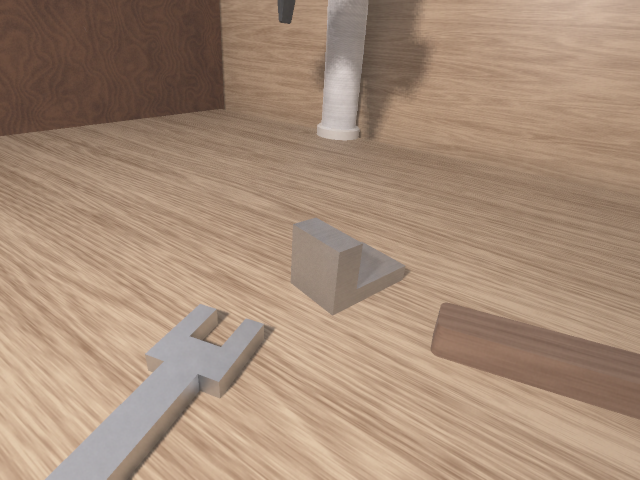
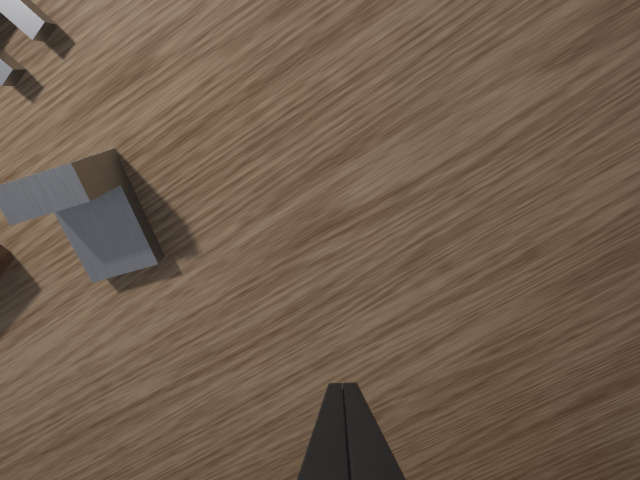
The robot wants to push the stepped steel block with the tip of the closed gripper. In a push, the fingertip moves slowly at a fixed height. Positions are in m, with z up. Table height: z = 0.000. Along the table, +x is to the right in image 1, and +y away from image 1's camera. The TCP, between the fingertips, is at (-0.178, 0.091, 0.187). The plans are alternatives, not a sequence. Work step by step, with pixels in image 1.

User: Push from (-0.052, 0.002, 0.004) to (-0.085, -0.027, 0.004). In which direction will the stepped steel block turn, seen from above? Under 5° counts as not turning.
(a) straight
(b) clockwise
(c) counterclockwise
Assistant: Center of mass: (339, 267)
Path: (404, 251) to (374, 265)
The line of the push goes through the center of mass.
That leaves almost no lever to turn it.
Answer: a

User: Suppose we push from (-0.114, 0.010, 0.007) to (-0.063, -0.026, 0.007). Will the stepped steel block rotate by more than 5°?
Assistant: Center of mass: (339, 267)
Path: (339, 241) to (398, 263)
Looking along the push, its line passes 0.056 m left of the center of mass.
Pushing on the left turns it clockwise.
Answer: Yes

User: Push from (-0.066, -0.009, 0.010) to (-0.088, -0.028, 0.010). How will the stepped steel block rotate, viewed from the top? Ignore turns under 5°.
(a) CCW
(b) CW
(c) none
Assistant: Center of mass: (339, 267)
Path: (393, 251) to (371, 261)
Looking along the push, its line passes 0.001 m right of the center of mass.
That leaves almost no lever to turn it.
Answer: c
